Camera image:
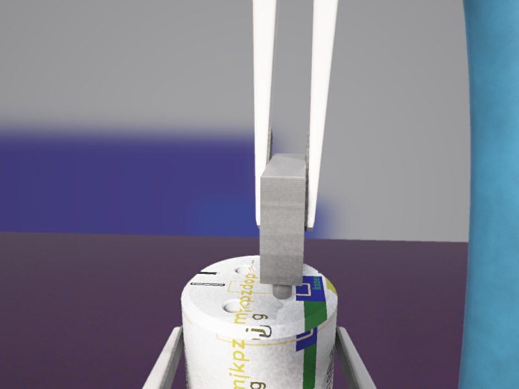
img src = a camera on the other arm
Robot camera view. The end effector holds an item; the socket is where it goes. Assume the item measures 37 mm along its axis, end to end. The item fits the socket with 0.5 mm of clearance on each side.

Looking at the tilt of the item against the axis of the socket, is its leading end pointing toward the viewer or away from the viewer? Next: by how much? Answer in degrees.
0°
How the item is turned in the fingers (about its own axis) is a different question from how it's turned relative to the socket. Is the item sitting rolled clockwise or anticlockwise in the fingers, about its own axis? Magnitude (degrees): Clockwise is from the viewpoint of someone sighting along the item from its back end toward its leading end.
0°
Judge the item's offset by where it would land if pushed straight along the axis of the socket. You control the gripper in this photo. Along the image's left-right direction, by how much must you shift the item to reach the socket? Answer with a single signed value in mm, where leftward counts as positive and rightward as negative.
+14 mm
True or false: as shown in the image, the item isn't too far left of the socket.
True
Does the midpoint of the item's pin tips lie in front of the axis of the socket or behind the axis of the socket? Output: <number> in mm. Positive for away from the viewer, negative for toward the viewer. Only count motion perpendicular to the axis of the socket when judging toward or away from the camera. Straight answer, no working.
0
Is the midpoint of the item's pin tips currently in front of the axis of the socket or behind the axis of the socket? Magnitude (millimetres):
0 mm
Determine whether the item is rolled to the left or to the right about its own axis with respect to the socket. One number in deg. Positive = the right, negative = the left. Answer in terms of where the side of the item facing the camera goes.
-2
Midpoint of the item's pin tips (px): [284, 276]
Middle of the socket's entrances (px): [240, 285]
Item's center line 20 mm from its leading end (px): [285, 217]
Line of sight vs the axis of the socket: 61°
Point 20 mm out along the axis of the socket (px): [239, 228]
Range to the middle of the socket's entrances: 12.5 cm
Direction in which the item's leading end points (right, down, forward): [0.00, 0.97, 0.26]
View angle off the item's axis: 63°
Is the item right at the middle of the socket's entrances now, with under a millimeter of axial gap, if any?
No
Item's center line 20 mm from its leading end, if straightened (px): [285, 217]
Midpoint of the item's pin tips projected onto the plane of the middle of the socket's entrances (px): [284, 285]
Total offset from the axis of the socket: 14 mm
